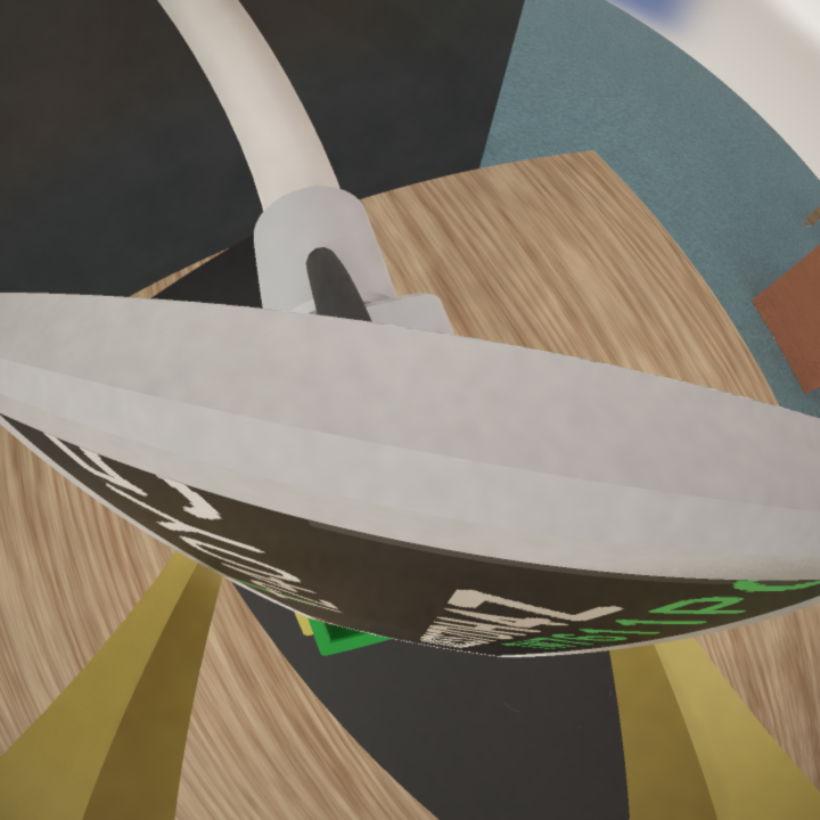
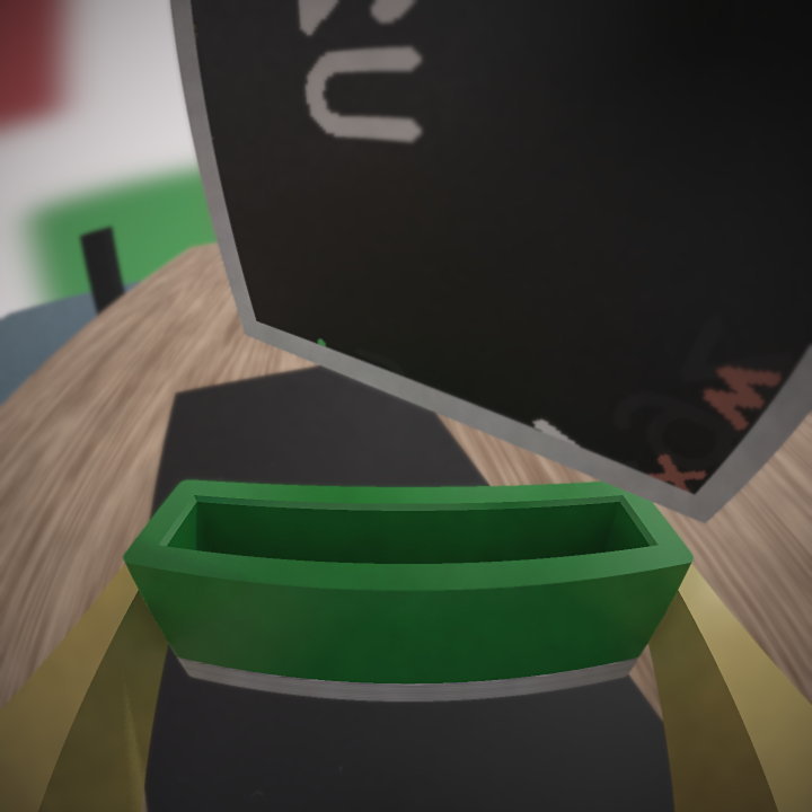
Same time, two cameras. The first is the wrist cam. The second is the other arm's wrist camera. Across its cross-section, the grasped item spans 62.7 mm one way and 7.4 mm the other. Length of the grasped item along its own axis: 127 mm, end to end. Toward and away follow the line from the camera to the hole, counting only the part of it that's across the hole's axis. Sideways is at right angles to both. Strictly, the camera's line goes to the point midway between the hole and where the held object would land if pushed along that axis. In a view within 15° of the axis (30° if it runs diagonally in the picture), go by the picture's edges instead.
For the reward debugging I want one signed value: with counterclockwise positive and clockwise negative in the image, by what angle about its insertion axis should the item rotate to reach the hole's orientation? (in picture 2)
29.4°
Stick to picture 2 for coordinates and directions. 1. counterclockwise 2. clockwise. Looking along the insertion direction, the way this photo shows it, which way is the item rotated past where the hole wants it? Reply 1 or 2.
2
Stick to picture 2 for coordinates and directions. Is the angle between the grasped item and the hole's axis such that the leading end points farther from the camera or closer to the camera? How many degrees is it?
25.9° farther
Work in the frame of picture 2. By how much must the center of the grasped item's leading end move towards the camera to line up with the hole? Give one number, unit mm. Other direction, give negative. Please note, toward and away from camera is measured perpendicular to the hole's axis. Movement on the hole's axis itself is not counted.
2.6
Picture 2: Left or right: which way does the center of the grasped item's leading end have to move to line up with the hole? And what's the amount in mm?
5.7 mm left
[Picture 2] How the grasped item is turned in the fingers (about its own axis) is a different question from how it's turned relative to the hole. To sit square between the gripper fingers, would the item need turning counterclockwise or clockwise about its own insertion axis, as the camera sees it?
Counterclockwise
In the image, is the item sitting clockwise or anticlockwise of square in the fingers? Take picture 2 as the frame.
clockwise
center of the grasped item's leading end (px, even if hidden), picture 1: [408, 630]
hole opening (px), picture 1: [416, 602]
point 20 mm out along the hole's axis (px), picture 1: [426, 621]
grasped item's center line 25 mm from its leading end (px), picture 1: [408, 625]
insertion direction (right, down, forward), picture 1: [-0.13, 0.14, 0.98]
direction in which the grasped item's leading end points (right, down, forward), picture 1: [-0.01, 0.55, 0.84]
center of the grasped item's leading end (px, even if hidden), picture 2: [458, 403]
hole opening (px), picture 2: [408, 531]
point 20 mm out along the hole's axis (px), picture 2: [408, 387]
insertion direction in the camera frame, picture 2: [0.00, 0.93, 0.38]
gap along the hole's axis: 17.3 mm
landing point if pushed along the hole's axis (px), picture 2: [451, 520]
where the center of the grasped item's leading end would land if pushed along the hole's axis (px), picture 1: [402, 613]
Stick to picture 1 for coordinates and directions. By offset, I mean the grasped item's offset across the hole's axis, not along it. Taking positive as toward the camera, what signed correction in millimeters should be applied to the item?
+1.7 mm
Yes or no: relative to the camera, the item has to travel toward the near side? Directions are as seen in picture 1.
Yes
